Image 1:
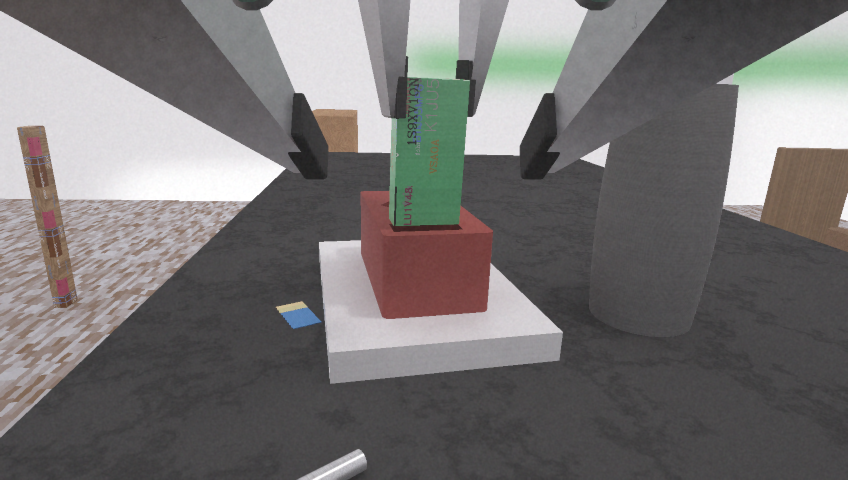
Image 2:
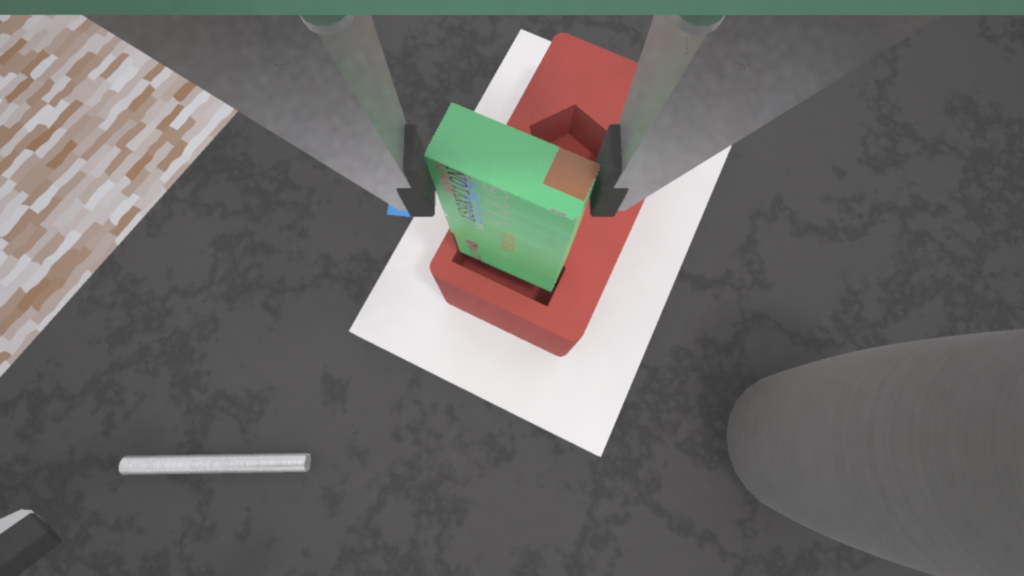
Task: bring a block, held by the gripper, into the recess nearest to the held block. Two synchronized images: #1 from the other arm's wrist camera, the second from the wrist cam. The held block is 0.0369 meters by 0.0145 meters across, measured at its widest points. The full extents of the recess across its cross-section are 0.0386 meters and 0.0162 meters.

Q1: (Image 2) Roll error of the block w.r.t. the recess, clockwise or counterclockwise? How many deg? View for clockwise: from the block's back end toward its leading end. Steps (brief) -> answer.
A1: Across its leading end, its midline runs from (466, 233) to (559, 273)
Matched to the recess, that would run from (466, 232) to (558, 275)
So it's rolled about 1° counterclockwise
So: 1 degree counterclockwise
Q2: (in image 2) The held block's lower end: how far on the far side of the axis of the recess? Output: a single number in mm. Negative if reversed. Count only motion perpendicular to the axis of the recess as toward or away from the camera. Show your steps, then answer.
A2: Image 2: leading end at (512, 253), recess at (508, 264)
Image 1: leading end at (423, 221), recess at (425, 226)
Let g be the gap along the axis, d the offset away from image 2's camera, and s the offset to the right in image 2
s ≈ 1.2 mm
In image 2 it looks 4.0 mm out along the axis: 0.29 g + 0.96 d - 0.01 s = 4.0
In image 1 it looks 2.9 mm out along the axis: 0.96 g + 0.21 d + 0.17 s = 2.9
Solving: g = 2.0 mm, d = 3.6 mm
So: 3.6
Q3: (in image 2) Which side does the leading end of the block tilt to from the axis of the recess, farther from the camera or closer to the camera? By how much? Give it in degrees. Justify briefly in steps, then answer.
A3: Leading end at (512, 253)
50 mm back along its center line: (512, 203)
If it were straight, that would be at (513, 196)
The difference has a component of 6.7 px closer to the camera
At about 3.44 px/mm, that's 6.7 / 3.44 = 1.9 mm
Its back end leans asin(1.9 / 50) = 2° that way, so its leading end points farther from the camera
So: 2 degrees farther
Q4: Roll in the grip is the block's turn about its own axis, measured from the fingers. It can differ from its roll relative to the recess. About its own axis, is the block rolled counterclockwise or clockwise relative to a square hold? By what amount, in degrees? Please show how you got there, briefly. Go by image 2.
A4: Across its leading end, its midline runs from (466, 233) to (559, 273)
Square in the fingers, that would run from (461, 253) to (563, 253)
So it's rolled about 25° clockwise
So: 25 degrees clockwise
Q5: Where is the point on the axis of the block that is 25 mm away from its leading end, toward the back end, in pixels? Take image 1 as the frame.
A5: (425, 177)
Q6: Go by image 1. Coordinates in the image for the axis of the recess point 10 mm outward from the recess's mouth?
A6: (426, 209)
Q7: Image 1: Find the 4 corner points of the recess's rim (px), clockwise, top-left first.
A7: (388, 223), (455, 221), (463, 229), (393, 231)
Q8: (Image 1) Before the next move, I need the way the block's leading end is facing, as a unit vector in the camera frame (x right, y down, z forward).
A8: [-0.05, 0.94, 0.33]
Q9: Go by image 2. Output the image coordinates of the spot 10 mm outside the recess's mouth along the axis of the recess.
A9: (508, 256)
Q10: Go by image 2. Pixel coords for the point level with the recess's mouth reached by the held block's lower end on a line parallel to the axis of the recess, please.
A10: (512, 255)
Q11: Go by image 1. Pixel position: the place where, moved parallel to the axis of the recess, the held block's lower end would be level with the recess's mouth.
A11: (423, 224)
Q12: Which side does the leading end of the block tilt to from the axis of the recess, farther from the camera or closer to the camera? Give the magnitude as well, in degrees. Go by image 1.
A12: 2 degrees farther
